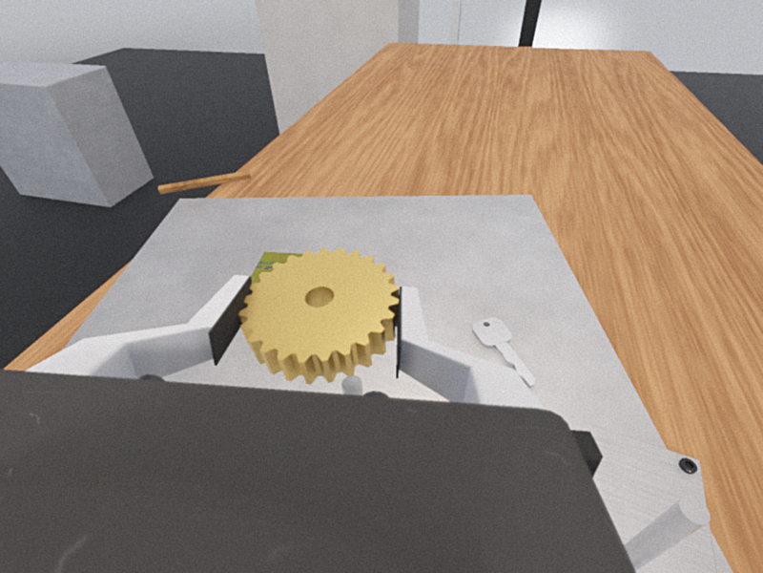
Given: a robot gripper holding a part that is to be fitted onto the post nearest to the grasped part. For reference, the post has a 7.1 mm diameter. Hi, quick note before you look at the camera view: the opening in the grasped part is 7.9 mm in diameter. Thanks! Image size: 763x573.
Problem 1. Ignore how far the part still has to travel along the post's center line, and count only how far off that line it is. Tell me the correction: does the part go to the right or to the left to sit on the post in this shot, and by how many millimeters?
To the right, 5.4 millimeters
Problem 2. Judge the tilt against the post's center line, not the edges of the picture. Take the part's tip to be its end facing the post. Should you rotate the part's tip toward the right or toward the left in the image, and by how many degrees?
Toward the left, 3°
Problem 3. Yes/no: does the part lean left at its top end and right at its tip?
yes
